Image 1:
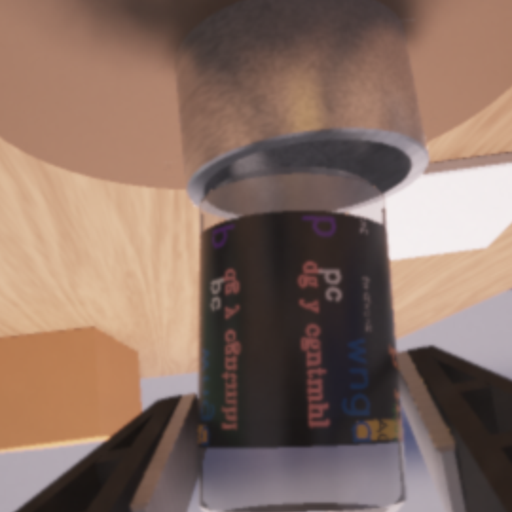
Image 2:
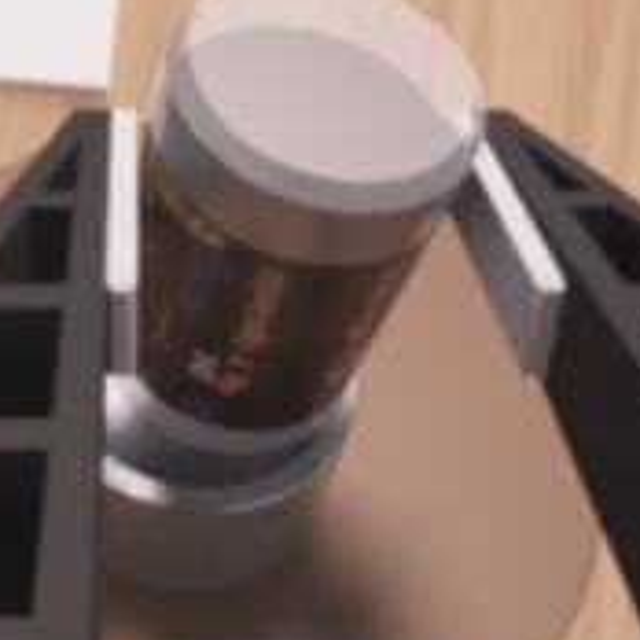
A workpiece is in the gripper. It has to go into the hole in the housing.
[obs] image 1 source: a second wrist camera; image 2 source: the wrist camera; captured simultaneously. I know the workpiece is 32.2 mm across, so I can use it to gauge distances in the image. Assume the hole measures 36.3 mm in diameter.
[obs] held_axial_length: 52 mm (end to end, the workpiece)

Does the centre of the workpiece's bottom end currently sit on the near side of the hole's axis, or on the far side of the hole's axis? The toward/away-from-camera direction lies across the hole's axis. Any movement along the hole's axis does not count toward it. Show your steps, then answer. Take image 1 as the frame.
Image 1: leading end at [292, 196], hole at [307, 184]
Image 2: leading end at [222, 345], hole at [197, 358]
Let g be the gap along the axis, d the offset away from image 1's camera, and s the offset to the right in image 1
s ≈ -3.1 mm
In image 1 it looks 1.8 mm out along the axis: 0.94 g + 0.34 d = 1.8
In image 2 it looks 2.1 mm out along the axis: 0.53 g + 0.84 d - 0.13 s = 2.1
Solving: g = 1.5 mm, d = 1.1 mm
Answer: far side
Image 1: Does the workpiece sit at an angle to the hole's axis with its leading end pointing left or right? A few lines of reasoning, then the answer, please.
Leading end at [292, 196]
30 mm back along its center line: [297, 370]
If it were straight, that would be at [315, 369]
The difference has a component of 17.8 px left
At about 6.13 px/mm, that's 17.8 / 6.13 = 2.9 mm
Its rear end leans asin(2.9 / 30) = 6° that way, so its leading end points right
Answer: right
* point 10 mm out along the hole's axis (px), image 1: [315, 239]
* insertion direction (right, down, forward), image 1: [-0.13, -0.96, 0.26]
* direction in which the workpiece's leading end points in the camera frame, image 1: [-0.03, -0.97, 0.26]
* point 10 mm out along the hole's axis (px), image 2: [205, 314]
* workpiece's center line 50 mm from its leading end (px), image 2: [327, 80]
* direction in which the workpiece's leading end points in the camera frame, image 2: [-0.16, 0.63, 0.76]
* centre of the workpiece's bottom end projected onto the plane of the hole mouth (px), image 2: [221, 352]
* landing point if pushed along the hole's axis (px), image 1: [290, 188]
